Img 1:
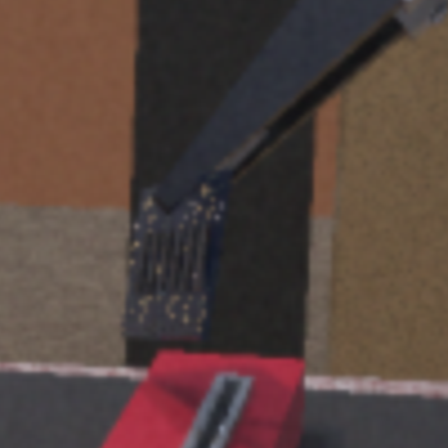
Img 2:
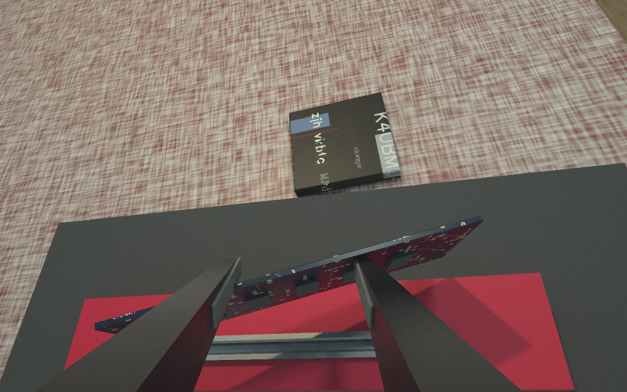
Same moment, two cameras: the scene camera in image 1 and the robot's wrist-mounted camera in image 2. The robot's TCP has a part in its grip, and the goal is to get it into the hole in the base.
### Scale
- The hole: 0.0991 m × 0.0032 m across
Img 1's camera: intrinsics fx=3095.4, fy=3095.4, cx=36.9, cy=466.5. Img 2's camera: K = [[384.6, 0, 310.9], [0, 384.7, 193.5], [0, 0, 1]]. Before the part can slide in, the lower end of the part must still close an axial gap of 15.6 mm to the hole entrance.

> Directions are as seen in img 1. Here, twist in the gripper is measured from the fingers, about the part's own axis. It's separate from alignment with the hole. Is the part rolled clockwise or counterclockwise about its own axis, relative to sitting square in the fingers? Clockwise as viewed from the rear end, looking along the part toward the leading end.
counterclockwise
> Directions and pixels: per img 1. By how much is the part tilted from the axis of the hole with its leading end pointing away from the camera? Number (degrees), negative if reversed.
-13
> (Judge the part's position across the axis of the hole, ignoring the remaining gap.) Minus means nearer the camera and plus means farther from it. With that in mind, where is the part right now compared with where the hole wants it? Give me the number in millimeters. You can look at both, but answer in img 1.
+12 mm
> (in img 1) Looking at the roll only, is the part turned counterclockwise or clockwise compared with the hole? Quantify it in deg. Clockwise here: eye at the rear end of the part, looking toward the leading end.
16 degrees counterclockwise
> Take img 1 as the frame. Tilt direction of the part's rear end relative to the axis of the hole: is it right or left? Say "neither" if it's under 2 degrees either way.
right
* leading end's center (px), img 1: (160, 339)
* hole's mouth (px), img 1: (212, 424)
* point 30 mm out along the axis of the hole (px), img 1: (218, 285)
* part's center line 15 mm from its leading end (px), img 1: (170, 269)
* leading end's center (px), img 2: (302, 295)
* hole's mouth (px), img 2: (282, 346)
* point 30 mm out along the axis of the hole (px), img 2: (251, 329)
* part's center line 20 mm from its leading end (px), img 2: (301, 281)
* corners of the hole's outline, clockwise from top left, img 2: (158, 344), (425, 337), (427, 347), (156, 354)
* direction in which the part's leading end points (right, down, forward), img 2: [0.00, 0.43, 0.90]
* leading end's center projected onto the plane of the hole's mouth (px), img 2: (313, 306)
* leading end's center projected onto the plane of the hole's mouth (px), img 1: (157, 409)
